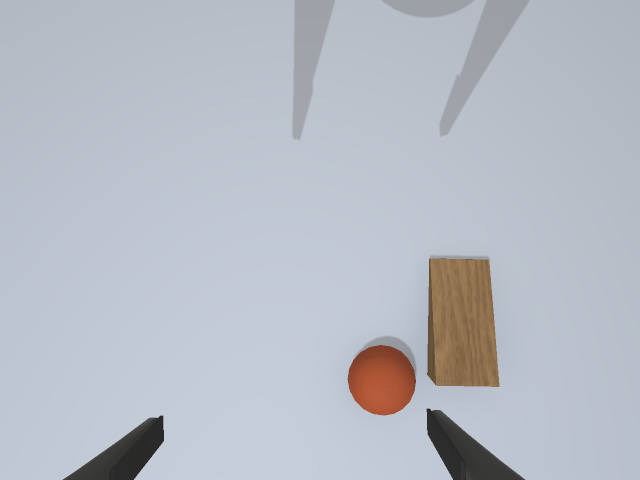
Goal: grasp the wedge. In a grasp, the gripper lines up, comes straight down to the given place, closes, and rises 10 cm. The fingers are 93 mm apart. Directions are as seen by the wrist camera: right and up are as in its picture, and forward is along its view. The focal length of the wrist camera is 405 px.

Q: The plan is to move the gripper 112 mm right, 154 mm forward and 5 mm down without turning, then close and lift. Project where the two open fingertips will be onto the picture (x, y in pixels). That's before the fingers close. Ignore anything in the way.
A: [396, 337] and [523, 333]

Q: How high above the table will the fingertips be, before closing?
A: 11 mm

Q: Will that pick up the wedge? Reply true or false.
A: true
